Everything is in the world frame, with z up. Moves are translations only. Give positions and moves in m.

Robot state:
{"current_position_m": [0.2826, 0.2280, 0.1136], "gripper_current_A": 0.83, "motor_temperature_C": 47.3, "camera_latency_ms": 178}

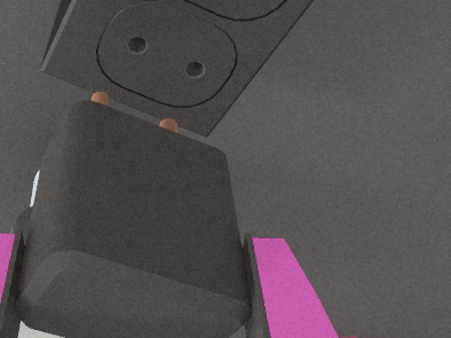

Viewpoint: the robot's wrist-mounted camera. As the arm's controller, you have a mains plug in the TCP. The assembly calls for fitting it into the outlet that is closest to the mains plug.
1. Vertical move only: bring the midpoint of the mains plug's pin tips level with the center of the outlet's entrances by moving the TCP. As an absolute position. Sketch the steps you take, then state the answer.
Now at [0.2826, 0.2280, 0.1136]
Move by [0.0000, 0.0000, -0.0279]
x: 0.2826 + 0.0000 = 0.2826
y: 0.2280 + 0.0000 = 0.2280
z: 0.1136 - 0.0279 = 0.0857
Answer: [0.2826, 0.2280, 0.0857]

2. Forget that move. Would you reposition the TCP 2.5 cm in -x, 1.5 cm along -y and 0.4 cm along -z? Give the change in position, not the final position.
[-0.0250, -0.0150, -0.0040]
